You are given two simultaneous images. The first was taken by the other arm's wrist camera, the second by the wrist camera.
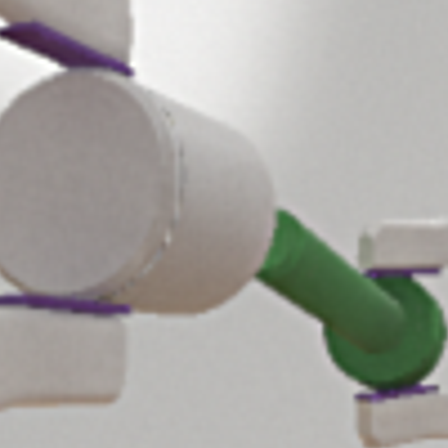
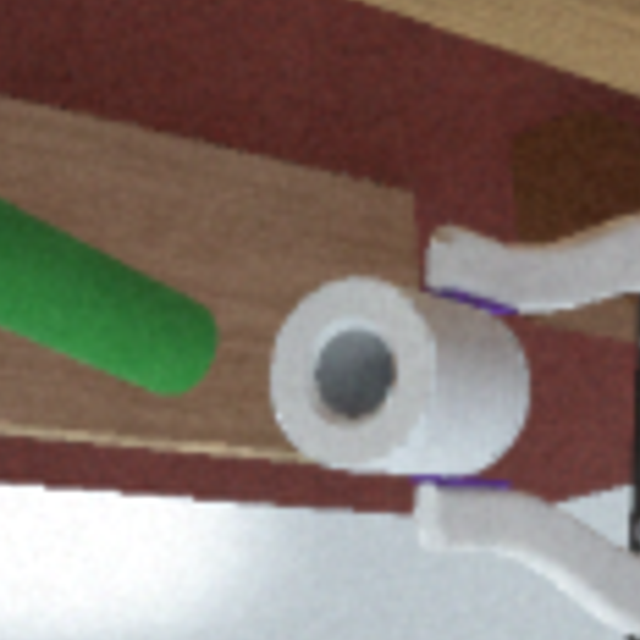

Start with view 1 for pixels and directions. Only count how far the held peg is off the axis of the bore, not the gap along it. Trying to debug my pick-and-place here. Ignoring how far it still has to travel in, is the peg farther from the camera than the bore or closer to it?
Farther

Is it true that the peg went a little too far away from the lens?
Yes

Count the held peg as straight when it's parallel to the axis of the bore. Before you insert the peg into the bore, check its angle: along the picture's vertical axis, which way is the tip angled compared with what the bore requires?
Up
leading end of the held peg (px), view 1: [265, 241]
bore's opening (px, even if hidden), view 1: [185, 216]
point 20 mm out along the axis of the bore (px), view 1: [257, 236]
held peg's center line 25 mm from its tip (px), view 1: [330, 289]
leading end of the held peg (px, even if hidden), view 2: [183, 349]
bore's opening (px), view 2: [349, 372]
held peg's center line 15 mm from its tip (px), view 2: [83, 302]
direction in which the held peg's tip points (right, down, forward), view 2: [0.31, 0.23, 0.92]
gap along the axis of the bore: 27 mm
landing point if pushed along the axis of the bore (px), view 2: [333, 375]
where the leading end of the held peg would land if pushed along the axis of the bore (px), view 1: [168, 213]

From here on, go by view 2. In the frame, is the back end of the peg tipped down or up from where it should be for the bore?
up

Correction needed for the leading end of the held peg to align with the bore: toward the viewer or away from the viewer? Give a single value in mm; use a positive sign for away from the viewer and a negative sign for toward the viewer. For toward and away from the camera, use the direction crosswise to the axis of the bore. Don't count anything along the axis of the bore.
-2

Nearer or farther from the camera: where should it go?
nearer
